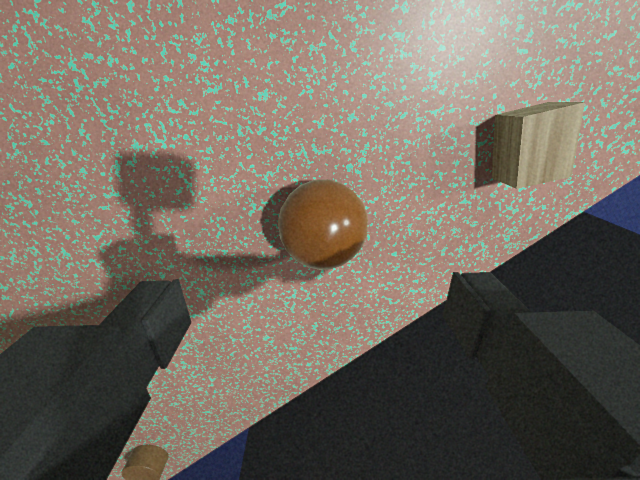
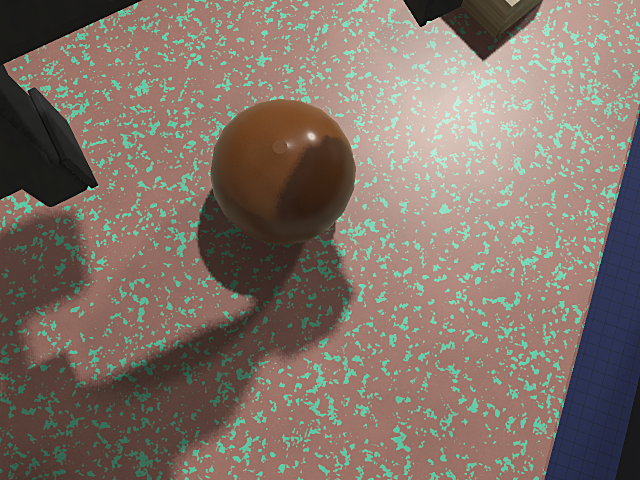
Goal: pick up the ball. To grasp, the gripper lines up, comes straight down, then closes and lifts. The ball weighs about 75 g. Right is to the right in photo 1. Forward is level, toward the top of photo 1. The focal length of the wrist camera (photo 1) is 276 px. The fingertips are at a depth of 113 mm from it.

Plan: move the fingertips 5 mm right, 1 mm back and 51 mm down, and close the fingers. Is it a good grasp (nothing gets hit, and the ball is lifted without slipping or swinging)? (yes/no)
no

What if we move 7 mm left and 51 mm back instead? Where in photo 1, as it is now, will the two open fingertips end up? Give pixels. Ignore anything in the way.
(193, 384) and (411, 377)

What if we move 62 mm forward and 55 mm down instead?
(204, 125) and (424, 121)

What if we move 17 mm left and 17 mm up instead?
(117, 332) and (420, 323)

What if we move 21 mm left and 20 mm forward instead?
(116, 260) and (401, 253)

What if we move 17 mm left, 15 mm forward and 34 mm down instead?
(173, 232) and (389, 227)

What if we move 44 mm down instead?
(218, 249) and (412, 244)

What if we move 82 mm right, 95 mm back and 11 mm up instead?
(372, 454) and (571, 447)
